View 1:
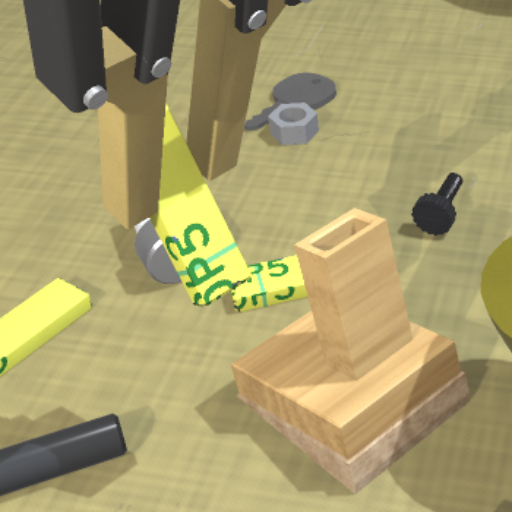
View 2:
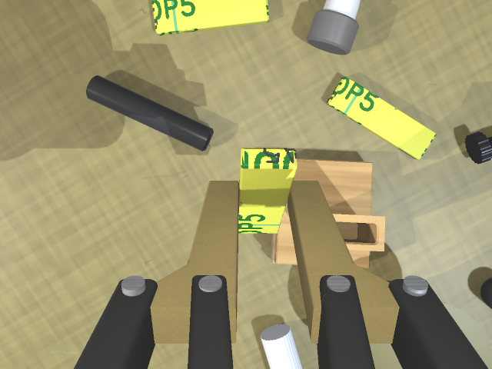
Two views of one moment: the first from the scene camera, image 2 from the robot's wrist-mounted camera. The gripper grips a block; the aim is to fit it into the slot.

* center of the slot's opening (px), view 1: (340, 232)
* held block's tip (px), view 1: (224, 292)
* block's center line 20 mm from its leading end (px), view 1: (187, 219)
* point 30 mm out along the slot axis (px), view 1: (315, 129)
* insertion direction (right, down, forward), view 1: [0.18, 0.88, 0.44]
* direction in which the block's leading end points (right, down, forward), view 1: [0.42, 0.90, 0.15]
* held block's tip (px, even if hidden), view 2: (257, 226)
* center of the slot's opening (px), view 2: (355, 232)
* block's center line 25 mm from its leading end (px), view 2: (262, 197)
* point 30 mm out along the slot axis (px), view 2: (381, 235)
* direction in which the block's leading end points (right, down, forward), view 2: [-0.03, 0.43, 0.90]
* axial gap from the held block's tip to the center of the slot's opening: 2 mm
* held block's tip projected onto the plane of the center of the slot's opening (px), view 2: (257, 226)
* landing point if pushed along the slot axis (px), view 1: (227, 301)

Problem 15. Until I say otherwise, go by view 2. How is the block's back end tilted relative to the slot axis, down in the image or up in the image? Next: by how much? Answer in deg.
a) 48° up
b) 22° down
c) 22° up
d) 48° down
c

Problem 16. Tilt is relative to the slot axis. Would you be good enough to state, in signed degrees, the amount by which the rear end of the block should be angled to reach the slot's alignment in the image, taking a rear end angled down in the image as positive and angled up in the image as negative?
+22°

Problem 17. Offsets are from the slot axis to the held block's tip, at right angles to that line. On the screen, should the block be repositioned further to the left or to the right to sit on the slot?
It should be repositioned further to the right.

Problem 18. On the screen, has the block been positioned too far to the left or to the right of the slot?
It has been positioned too far to the left.

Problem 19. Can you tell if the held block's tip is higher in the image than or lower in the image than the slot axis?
higher

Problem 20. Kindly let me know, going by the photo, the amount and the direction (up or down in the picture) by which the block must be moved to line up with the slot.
Down, 2 mm

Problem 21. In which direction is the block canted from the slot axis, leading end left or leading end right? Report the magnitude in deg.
1° left

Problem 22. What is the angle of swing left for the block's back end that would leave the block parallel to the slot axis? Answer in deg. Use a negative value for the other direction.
+1

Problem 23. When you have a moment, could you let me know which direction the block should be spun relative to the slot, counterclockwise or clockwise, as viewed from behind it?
Clockwise

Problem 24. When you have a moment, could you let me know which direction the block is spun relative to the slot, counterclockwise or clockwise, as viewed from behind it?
Counterclockwise

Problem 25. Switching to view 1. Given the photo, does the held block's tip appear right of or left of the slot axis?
left
